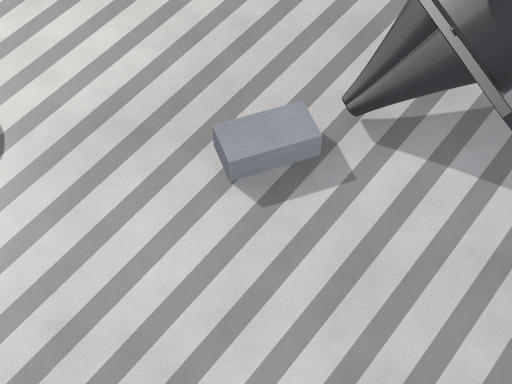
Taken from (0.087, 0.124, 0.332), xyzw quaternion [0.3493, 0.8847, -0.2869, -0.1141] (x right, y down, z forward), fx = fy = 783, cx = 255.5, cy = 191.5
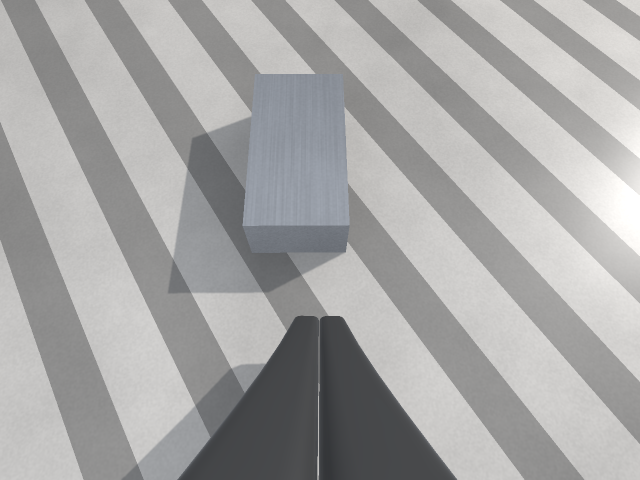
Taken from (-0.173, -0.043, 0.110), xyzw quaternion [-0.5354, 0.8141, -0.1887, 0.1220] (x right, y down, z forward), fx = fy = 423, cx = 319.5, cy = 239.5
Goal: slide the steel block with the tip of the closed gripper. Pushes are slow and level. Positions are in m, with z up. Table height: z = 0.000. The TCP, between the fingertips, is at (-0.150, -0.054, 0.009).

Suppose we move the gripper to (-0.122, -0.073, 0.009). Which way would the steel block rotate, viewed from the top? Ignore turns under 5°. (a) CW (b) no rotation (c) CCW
c

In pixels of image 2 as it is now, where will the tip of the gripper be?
(342, 206)

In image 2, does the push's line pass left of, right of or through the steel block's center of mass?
Right of it

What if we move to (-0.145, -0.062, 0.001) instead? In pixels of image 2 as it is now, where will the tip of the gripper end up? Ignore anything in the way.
(340, 307)
